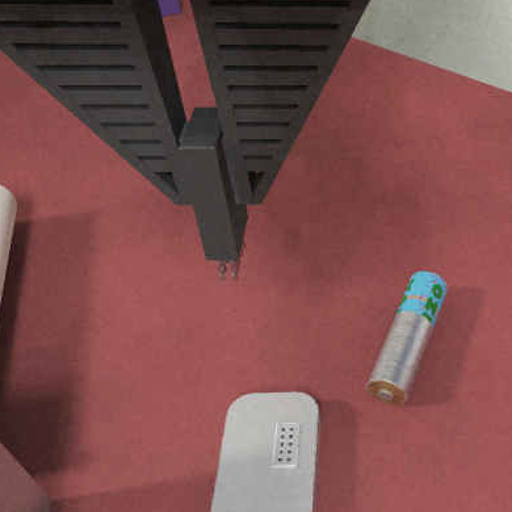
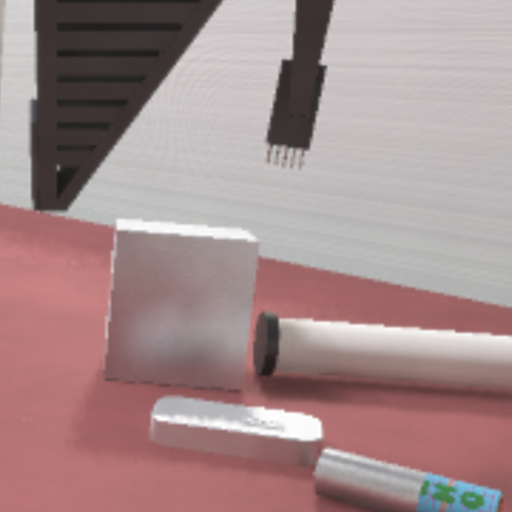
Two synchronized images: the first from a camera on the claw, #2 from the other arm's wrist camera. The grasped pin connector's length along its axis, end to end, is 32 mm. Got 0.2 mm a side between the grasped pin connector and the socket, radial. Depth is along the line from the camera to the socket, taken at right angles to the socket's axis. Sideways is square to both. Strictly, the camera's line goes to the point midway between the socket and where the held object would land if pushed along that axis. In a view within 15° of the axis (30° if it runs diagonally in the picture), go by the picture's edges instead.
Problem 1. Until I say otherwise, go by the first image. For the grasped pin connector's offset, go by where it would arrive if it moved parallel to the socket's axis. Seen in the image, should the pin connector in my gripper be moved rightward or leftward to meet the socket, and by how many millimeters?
Rightward, 1 mm
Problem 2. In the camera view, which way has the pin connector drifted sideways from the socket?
To the left
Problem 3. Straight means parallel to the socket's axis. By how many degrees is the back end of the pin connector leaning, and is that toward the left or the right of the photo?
2.2°, toward the right.
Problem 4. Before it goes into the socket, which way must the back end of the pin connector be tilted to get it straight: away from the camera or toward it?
The back end must be tilted 4.2° toward the camera.
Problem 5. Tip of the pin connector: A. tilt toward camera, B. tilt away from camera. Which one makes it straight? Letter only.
B
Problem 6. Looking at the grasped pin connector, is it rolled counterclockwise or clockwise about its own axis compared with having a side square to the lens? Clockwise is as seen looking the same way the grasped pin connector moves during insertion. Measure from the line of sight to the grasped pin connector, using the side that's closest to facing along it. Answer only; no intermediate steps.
Clockwise
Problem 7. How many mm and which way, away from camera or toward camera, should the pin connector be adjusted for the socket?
4 mm away from the camera.
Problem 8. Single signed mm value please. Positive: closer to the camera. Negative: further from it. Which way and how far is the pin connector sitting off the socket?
4
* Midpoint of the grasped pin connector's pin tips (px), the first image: (233, 262)
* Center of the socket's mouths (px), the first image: (286, 443)
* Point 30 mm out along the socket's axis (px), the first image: (271, 389)
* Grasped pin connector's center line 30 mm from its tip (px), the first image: (206, 136)
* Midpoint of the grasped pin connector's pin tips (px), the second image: (283, 166)
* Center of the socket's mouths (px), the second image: (263, 422)
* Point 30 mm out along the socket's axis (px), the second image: (274, 334)
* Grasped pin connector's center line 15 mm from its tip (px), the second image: (293, 118)
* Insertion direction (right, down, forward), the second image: [-0.09, 0.97, 0.20]
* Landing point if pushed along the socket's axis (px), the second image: (252, 420)
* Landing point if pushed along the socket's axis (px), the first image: (285, 455)
